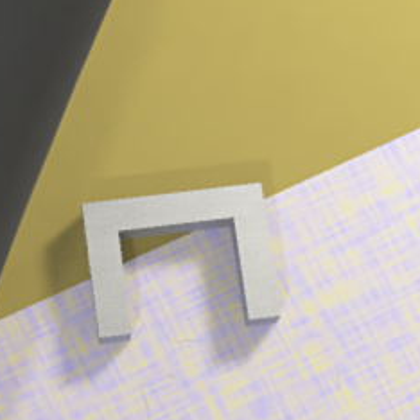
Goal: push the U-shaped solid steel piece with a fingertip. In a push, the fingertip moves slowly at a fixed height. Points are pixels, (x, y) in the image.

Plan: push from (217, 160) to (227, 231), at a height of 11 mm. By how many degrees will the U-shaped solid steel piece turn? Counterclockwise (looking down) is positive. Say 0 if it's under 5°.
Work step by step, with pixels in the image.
In the image, it goes mostly down.
The center of mass is at (177, 248).
The push's line passes right of the center of mass.
Pushing down, right of the center of mass, turns it clockwise.
Answer: -24
